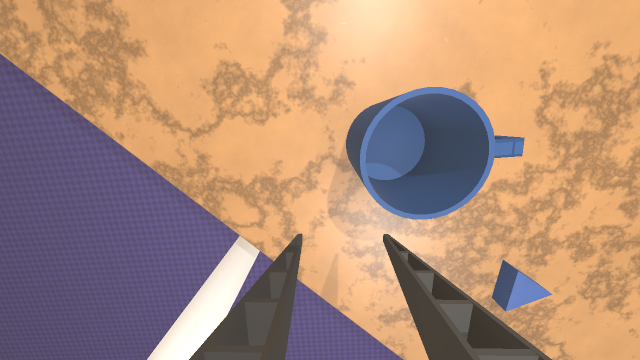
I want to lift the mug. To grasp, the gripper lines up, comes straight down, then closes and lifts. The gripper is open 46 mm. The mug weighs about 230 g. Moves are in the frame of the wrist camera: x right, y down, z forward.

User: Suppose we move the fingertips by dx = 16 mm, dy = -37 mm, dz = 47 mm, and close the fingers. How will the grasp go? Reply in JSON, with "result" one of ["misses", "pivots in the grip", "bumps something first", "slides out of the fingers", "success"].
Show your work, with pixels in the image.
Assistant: Open fingertips: (328, 174) and (387, 174)
Their height above the table: 58 mm
Way in: clear.
The fingers overlap it by 37 mm from their tips.
Width at the pads: 10 mm
Once gripped, the pads press on it head-on.
Weight: about 230 g
Center of mass: (406, 147), 44 mm horizontally from the middle of where it's gripped
The pads can hold that.
Answer: {"result": "success"}
